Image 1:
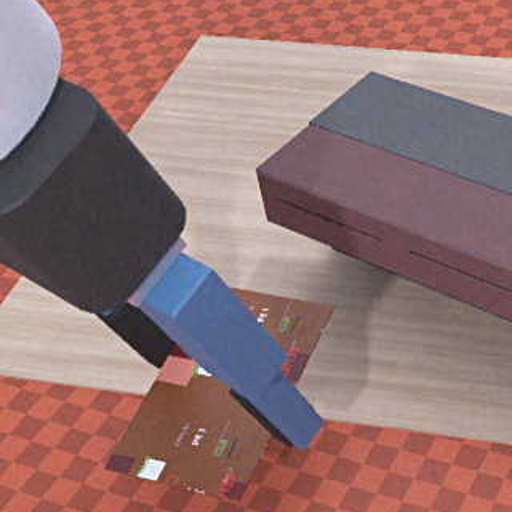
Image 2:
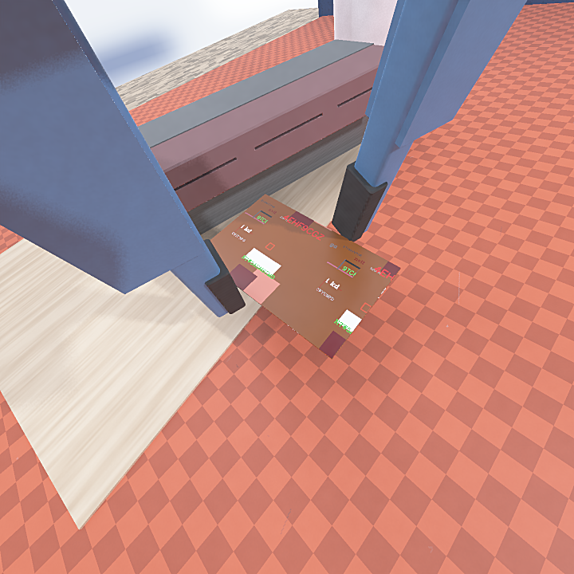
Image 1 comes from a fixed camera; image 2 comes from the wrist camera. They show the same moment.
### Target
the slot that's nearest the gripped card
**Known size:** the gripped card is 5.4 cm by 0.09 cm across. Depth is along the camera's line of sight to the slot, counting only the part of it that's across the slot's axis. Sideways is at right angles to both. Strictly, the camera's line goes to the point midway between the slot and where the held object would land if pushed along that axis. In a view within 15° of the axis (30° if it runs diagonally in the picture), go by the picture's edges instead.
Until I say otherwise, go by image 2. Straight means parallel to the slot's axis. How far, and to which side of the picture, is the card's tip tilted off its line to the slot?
16° to the left

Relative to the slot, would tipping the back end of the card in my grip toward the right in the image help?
No

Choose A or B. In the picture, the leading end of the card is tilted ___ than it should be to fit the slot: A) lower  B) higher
B

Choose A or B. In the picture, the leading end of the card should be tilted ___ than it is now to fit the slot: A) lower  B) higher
A

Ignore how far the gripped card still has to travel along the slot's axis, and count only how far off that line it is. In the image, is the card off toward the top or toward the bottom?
Bottom

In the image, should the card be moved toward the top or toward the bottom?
Top

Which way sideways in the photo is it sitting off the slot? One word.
right

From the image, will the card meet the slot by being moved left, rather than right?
Yes
